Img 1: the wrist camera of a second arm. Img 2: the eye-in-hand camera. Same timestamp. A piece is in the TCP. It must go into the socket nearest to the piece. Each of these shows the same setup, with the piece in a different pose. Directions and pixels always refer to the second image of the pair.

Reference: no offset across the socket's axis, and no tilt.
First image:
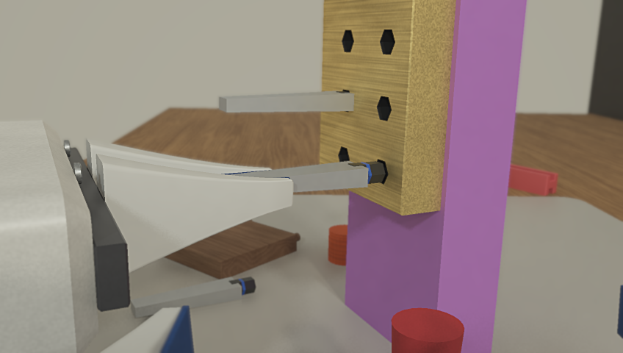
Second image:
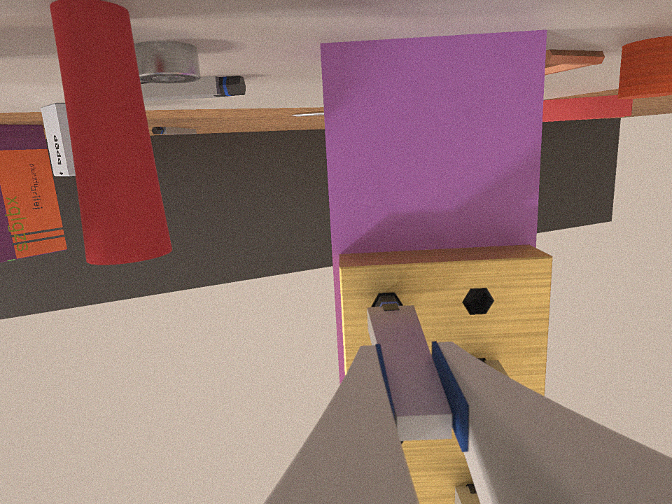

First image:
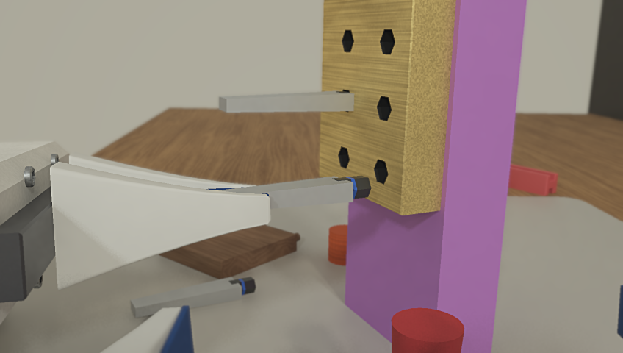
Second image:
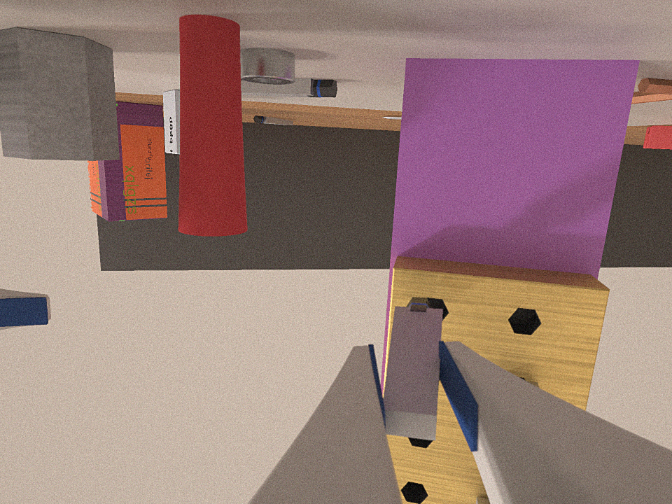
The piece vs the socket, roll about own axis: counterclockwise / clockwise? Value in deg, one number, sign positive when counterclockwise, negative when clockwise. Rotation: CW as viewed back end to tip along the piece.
3
